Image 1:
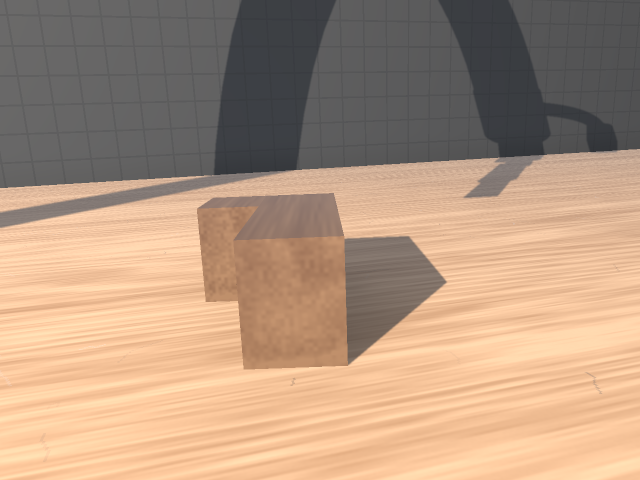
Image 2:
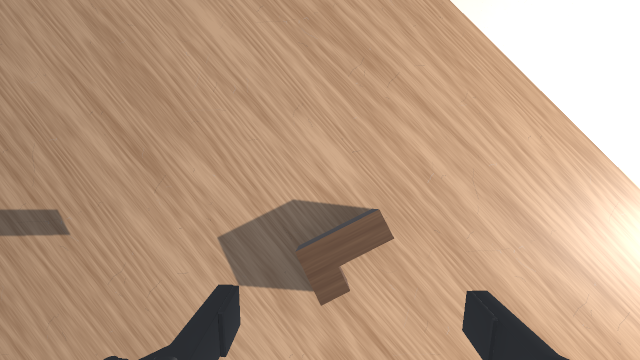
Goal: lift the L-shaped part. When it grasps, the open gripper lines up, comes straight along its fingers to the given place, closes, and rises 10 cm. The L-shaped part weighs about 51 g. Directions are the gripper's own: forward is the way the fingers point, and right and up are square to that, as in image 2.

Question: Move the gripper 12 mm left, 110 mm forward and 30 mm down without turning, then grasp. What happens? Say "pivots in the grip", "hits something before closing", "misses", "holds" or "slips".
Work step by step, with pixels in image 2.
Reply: Open fingertips: [266, 257] and [382, 259]
Their height above the table: 15 mm
Way in: clear.
The fingers overlap it by 22 mm from their tips.
Width at the pads: 52 mm
Once gripped, the pads press on it about 20° from head-on.
Weight: about 51 g
Center of mass: [340, 250]
The pads can hold that.
Answer: holds

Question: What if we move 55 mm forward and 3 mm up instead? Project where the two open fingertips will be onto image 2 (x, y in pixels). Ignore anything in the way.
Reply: [265, 247] and [421, 250]

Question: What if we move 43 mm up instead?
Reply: [236, 215] and [474, 219]
